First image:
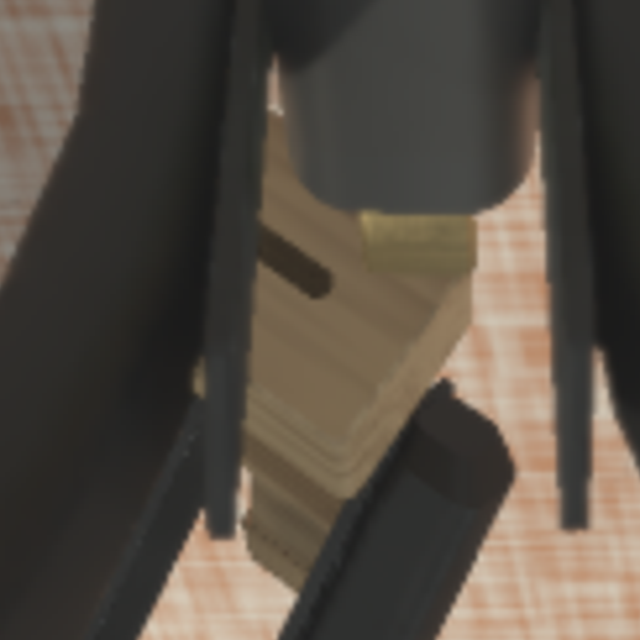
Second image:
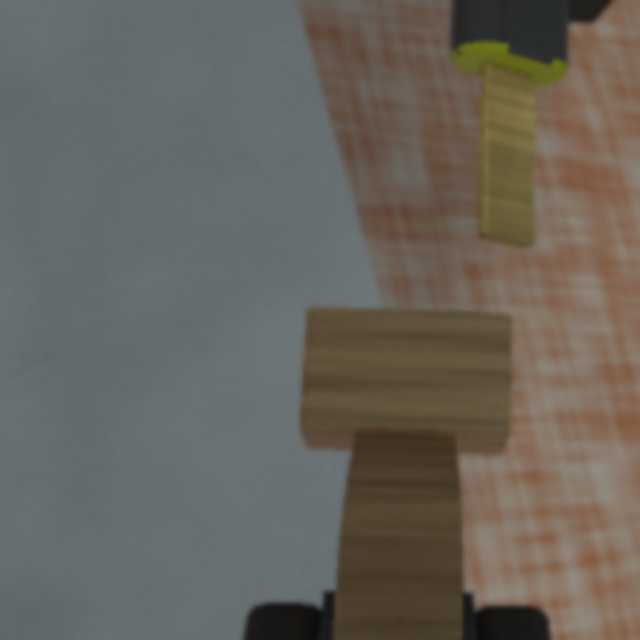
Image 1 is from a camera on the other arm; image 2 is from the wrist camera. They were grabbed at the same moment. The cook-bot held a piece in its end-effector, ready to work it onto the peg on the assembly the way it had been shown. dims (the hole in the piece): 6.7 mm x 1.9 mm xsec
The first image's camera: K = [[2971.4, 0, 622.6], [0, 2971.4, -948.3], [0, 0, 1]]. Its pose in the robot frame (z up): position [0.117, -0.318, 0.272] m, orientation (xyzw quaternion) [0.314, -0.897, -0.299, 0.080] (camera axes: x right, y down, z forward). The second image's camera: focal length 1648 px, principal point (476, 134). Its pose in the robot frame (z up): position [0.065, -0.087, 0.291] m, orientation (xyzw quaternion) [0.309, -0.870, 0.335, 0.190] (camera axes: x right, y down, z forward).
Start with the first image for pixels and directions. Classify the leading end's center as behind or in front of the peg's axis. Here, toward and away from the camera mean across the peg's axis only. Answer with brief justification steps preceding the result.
The first image: leading end at (283, 258), peg at (420, 264)
The second image: leading end at (409, 325), peg at (505, 243)
Let g be the gap along the axis, d the offset away from the first image's camera, and s the offset to the right in the first image
s ≈ -7.5 mm
In the first image it looks -1.0 mm out along the axis: 0.33 g - 0.94 d - 0.06 s = -1.0
In the second image it looks 7.6 mm out along the axis: 0.96 g + 0.19 d + 0.2 s = 7.6
Solving: g = 8.6 mm, d = 4.6 mm
So: behind

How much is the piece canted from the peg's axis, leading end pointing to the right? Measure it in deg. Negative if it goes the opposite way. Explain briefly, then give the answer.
Leading end at (283, 258)
50 mm back along its center line: (325, 510)
If it were straight, that would be at (323, 508)
The difference has a component of 1.7 px to the right
At about 14.4 px/mm, that's 1.7 / 14.4 = 0.1 mm
Its rear end leans asin(0.1 / 50) = 0° that way
So: 0

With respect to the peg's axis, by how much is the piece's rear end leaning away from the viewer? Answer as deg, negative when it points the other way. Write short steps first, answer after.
Leading end at (283, 258)
50 mm back along its center line: (325, 510)
If it were straight, that would be at (323, 508)
The difference has a component of 2.4 px toward the viewer
At about 15.15 px/mm, that's 2.4 / 15.15 = 0.2 mm
Its rear end leans asin(0.2 / 50) = 0° that way
So: 0

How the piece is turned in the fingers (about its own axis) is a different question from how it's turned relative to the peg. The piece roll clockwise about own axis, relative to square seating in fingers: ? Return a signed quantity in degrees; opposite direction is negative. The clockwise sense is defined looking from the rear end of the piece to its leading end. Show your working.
Across its leading end, its midline runs from (212, 356) to (352, 163)
Square in the fingers, that would run from (212, 356) to (352, 163)
So it's rolled about 0°
So: 0

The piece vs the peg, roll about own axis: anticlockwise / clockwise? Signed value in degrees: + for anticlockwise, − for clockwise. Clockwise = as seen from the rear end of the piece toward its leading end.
32

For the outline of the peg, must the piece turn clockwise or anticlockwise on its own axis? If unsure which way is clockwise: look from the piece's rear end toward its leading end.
clockwise
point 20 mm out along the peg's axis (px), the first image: (427, 381)
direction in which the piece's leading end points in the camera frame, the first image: [0.03, -0.66, -0.75]
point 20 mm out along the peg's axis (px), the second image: (500, 459)
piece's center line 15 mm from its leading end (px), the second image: (403, 494)
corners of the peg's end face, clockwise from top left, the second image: (474, 239), (482, 236), (535, 247), (526, 250)
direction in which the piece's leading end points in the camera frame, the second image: [0.02, -0.94, 0.33]
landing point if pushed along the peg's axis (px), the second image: (413, 234)
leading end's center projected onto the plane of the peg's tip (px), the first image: (275, 203)
